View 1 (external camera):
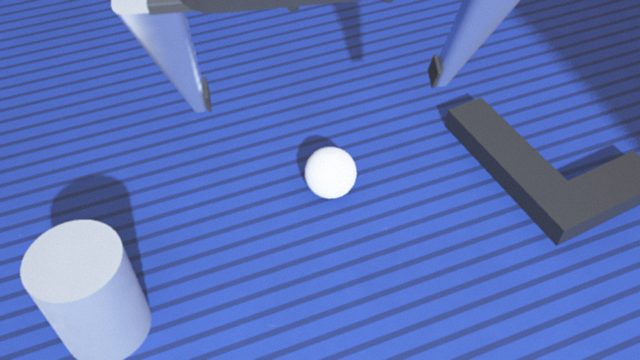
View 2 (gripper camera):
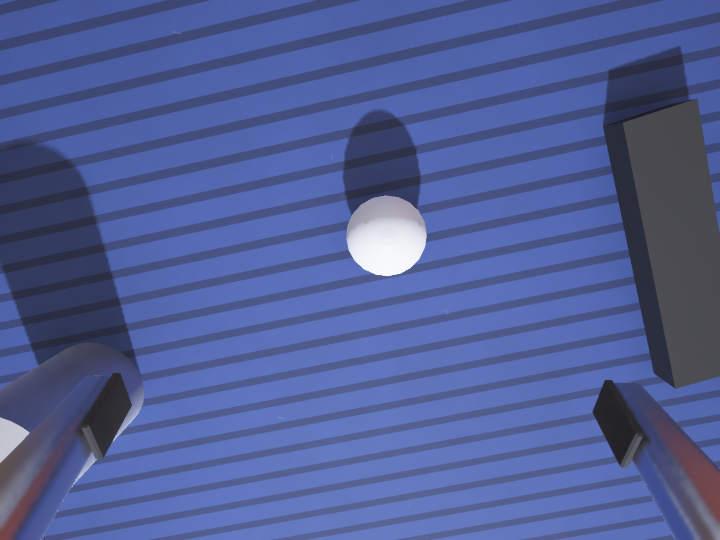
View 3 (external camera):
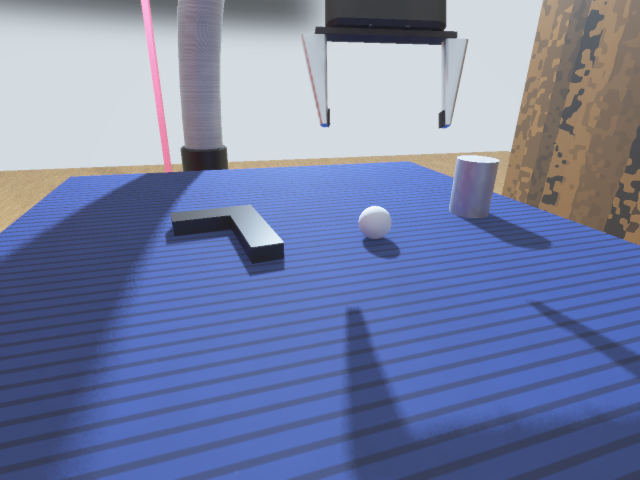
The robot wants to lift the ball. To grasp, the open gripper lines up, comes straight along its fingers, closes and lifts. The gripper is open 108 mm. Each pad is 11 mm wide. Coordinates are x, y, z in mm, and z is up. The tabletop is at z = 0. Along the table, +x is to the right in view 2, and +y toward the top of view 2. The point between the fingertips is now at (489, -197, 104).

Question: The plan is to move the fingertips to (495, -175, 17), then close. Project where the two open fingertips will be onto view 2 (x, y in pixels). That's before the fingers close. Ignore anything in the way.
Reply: (244, 236) and (514, 239)

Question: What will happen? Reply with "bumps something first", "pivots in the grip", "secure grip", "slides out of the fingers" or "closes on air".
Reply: secure grip

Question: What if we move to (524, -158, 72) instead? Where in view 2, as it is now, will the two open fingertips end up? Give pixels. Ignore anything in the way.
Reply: (295, 206) and (685, 211)

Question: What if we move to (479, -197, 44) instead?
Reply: (183, 309) and (486, 313)

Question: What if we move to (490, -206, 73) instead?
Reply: (184, 367) and (546, 372)
